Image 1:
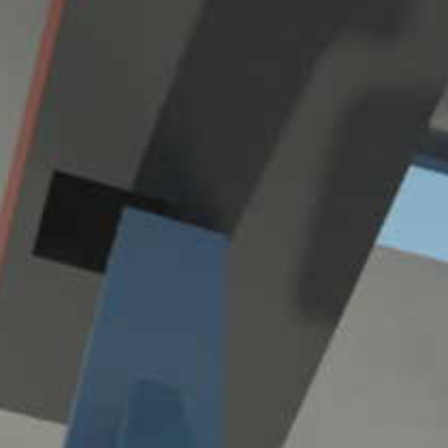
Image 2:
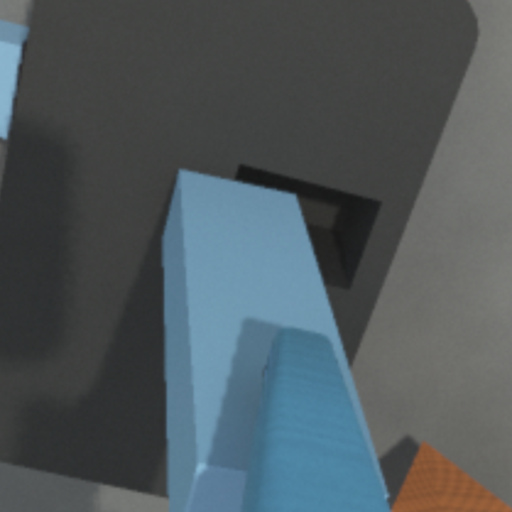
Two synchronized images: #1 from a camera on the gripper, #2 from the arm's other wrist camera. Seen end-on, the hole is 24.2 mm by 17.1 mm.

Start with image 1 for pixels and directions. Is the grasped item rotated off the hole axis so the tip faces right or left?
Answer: right

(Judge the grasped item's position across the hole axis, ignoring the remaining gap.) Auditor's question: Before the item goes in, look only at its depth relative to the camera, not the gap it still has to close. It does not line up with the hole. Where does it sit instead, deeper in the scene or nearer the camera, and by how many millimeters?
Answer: Deeper in the scene, 3 mm

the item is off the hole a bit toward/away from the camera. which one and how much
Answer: away, 3 mm

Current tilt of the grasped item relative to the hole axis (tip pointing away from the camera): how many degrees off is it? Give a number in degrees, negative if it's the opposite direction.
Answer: -3

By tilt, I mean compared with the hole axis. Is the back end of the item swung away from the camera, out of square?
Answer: Yes

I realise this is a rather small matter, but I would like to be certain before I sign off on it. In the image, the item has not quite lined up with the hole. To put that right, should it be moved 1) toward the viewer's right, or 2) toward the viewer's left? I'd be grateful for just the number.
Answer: 2

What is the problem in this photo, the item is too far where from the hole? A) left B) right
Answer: B

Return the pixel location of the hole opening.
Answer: (106, 231)

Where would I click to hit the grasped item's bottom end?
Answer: (166, 249)

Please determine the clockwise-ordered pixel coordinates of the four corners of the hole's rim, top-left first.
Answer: (53, 169), (183, 206), (155, 288), (31, 255)

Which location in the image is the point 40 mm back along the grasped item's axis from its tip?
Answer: (150, 366)

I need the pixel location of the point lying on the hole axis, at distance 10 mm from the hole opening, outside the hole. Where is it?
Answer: (104, 252)

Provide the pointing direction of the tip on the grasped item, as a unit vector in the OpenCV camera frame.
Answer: [0.09, -0.55, 0.83]

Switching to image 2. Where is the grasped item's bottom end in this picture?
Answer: (228, 215)

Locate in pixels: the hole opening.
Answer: (296, 229)

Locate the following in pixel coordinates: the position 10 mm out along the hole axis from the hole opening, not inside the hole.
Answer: (298, 256)

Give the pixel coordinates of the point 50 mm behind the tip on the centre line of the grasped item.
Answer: (253, 369)

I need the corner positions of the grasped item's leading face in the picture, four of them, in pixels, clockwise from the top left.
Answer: (179, 168), (295, 193), (275, 260), (162, 237)

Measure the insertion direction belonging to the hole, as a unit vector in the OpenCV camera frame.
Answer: [-0.01, -0.52, 0.86]

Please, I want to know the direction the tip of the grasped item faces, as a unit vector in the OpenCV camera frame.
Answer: [-0.09, -0.47, 0.88]

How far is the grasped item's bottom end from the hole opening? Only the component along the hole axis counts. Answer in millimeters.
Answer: 1 mm

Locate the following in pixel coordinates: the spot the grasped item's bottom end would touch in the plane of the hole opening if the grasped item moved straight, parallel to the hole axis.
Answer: (229, 212)

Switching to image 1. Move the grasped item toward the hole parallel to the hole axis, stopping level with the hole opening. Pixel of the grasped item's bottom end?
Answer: (166, 246)

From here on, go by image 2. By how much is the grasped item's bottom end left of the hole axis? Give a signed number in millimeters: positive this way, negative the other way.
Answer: 11

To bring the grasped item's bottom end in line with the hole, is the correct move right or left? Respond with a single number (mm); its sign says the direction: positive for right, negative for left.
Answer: 11

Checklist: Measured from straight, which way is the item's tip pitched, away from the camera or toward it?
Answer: The tip is pitched 3° away from the camera.

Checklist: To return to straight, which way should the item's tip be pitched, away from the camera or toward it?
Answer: The tip should be pitched 3° toward the camera.
